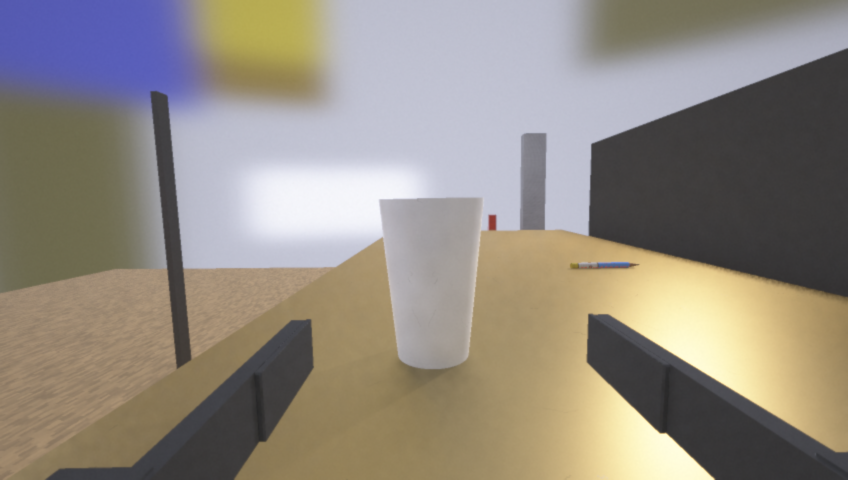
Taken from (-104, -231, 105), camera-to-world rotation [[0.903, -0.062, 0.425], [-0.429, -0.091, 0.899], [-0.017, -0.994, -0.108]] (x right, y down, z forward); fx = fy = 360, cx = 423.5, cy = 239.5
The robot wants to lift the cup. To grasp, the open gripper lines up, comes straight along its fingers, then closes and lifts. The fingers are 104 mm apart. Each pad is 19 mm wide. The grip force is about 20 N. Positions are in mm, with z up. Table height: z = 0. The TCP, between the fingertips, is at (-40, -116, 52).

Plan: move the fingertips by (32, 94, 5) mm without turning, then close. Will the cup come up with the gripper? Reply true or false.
true

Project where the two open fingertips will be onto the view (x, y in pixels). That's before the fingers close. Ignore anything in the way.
(341, 277) and (501, 274)
